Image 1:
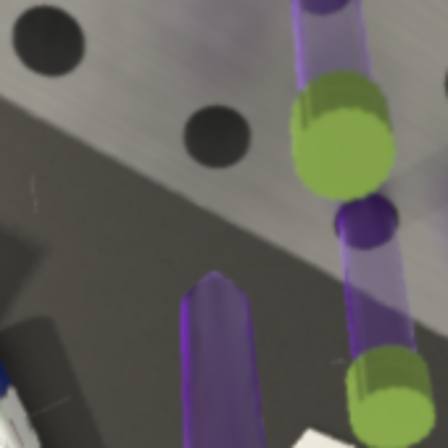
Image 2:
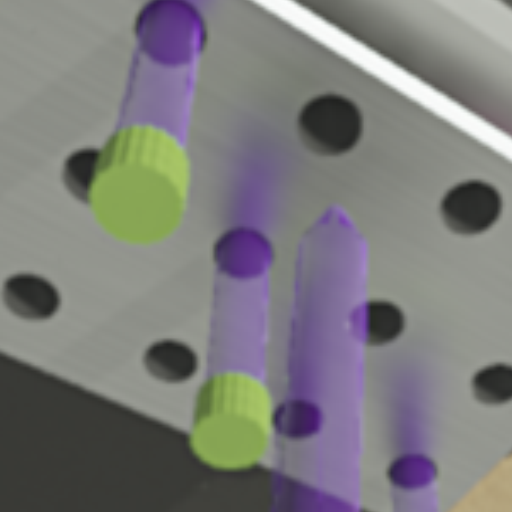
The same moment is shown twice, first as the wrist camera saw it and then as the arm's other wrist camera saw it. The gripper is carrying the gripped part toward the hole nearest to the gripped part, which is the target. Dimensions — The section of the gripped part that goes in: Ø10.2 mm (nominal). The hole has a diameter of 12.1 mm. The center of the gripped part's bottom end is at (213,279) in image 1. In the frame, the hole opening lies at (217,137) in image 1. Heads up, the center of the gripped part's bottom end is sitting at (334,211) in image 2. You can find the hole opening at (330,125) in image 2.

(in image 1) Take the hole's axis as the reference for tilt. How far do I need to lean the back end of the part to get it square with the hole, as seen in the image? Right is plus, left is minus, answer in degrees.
-3°
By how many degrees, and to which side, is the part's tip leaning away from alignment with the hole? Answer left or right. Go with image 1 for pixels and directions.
3 degrees, left
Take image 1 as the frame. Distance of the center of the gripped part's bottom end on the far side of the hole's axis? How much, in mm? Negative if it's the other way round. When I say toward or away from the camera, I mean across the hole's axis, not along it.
4.3
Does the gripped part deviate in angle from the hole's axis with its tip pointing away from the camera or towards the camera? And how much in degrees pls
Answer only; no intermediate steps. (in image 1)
away, 6°
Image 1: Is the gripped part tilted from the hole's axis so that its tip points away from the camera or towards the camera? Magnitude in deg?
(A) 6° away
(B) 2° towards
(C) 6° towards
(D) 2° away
A
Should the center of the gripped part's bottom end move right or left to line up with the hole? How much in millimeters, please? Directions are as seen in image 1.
right, 0.1 mm
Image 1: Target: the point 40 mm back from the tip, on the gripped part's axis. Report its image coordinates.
(224,434)
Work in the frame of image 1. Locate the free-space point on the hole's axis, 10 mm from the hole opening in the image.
(216,167)
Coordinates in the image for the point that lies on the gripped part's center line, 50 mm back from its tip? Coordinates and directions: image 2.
(320,457)
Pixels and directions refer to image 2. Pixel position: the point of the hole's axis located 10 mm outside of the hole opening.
(330,154)
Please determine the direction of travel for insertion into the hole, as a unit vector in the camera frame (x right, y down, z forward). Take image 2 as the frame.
[0.00, -0.73, 0.68]
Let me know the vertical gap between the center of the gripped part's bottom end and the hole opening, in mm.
35.3 mm
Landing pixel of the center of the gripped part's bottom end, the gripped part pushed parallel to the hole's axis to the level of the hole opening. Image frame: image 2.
(331,102)
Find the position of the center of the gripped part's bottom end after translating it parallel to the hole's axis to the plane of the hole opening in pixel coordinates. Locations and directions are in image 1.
(216,160)
